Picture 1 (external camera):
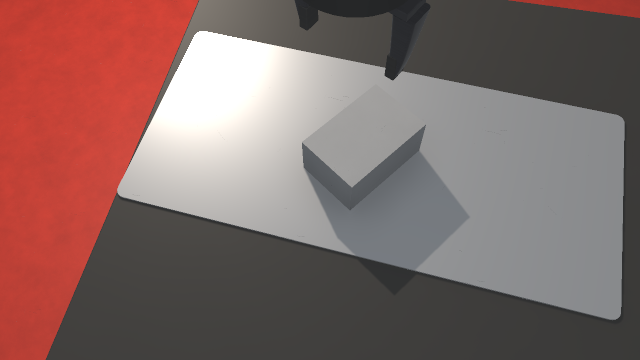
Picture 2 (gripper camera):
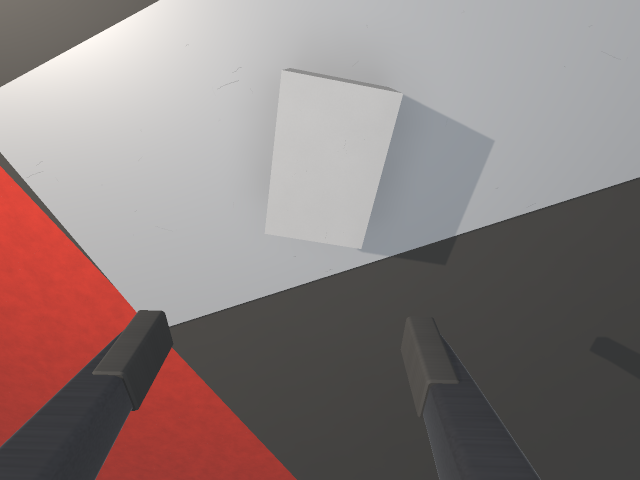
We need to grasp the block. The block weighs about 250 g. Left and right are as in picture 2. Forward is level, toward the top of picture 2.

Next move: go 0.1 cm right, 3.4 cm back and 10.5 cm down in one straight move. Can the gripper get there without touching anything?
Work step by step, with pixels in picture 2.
Path of the gripper's tip: (286, 330) to (308, 249)
Height above the table: 16.3 cm to 5.7 cm
Nothing is in the way.
Answer: Yes
